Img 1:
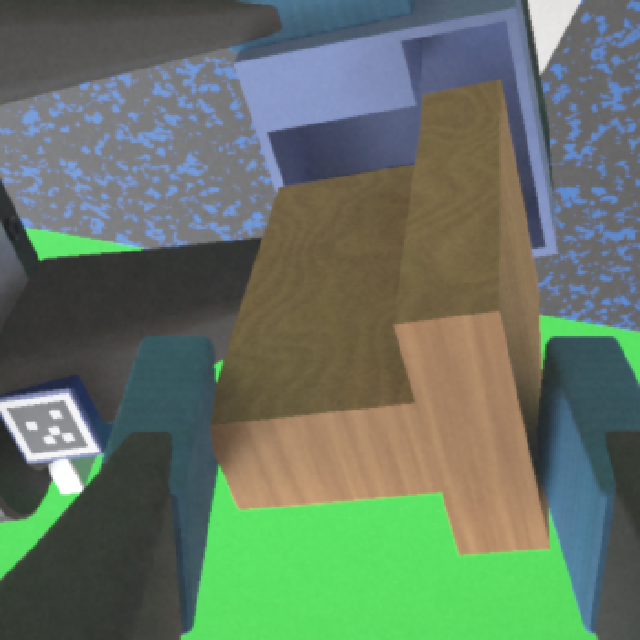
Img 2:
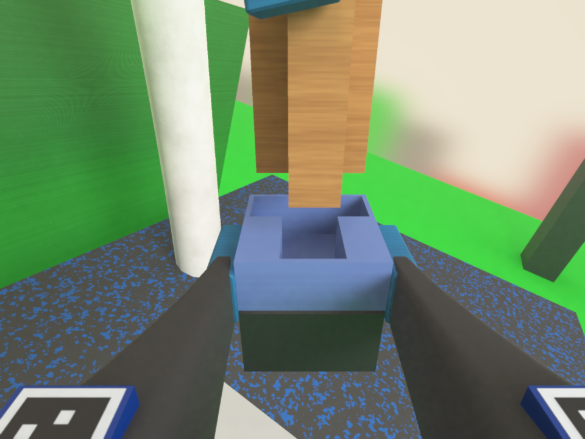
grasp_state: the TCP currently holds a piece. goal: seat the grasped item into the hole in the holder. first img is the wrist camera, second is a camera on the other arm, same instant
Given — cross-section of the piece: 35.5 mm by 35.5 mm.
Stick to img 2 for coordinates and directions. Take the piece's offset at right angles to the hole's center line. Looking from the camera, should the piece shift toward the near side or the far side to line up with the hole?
Near side
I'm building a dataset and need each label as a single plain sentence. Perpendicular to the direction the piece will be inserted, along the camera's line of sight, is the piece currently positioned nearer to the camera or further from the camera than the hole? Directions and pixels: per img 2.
It is positioned further from the camera.
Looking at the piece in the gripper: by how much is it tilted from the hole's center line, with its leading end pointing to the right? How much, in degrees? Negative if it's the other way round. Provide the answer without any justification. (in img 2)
0
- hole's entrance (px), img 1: (401, 162)
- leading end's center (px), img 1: (403, 207)
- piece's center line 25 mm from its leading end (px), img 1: (389, 306)
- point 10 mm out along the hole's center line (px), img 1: (396, 194)
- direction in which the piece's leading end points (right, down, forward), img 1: [0.13, -0.59, 0.80]
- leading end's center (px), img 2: (311, 181)
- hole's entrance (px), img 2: (310, 222)
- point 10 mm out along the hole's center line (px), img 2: (310, 195)
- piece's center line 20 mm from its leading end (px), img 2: (313, 116)
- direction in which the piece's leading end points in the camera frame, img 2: [0.00, 0.87, 0.49]
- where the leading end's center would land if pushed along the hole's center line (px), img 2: (310, 221)
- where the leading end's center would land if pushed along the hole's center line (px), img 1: (409, 161)
